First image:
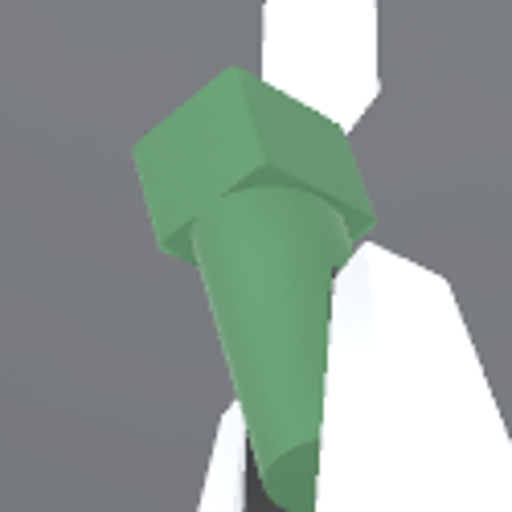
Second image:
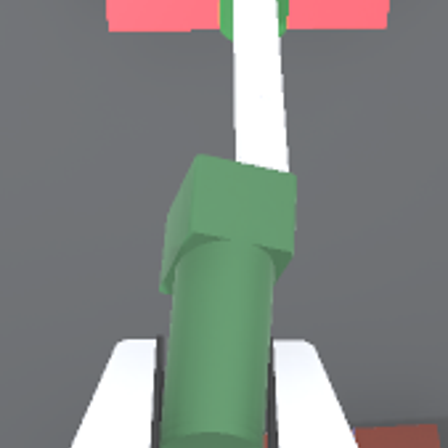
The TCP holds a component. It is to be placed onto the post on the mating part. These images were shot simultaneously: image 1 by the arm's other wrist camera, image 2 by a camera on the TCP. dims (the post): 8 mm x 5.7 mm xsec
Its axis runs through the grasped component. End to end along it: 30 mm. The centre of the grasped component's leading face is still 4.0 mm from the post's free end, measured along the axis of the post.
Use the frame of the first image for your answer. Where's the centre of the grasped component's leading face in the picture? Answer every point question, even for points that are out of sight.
(237, 135)

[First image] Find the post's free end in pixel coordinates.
(319, 98)

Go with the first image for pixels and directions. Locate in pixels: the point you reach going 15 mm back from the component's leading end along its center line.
(287, 292)

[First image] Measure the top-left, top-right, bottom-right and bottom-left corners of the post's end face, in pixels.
(297, 63), (366, 97), (339, 131), (272, 98)

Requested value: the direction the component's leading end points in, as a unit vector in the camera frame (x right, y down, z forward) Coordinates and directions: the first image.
[-0.22, -0.78, 0.59]

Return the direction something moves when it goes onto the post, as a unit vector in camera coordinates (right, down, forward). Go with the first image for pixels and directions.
[0.06, -0.63, 0.78]

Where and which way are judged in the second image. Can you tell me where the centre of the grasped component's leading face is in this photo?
(230, 195)

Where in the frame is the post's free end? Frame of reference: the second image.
(263, 210)

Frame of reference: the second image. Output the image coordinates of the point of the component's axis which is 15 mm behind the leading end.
(220, 318)

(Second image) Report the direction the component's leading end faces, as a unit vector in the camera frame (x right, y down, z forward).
[0.11, -0.86, 0.49]

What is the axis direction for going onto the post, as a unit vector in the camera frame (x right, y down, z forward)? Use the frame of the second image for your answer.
[0.06, -0.63, 0.78]

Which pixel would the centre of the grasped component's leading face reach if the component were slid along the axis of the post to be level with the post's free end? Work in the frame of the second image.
(230, 174)

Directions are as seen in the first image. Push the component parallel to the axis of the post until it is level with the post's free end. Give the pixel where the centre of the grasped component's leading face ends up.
(239, 104)

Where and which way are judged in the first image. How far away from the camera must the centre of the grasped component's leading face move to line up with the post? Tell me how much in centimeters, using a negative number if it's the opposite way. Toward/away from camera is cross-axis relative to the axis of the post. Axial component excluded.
-0.09

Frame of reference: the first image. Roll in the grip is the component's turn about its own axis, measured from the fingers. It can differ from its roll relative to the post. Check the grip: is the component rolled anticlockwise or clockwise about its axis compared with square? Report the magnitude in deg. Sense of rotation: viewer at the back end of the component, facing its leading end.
16 deg clockwise

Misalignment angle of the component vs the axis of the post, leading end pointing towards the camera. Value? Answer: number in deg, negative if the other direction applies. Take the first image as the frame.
+14

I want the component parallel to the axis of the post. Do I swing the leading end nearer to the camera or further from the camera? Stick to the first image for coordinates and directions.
further

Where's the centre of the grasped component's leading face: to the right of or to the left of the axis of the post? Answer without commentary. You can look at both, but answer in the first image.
left

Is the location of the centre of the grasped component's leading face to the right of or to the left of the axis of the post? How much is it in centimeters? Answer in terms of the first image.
0.61 cm left

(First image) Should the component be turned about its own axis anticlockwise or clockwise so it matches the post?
anticlockwise
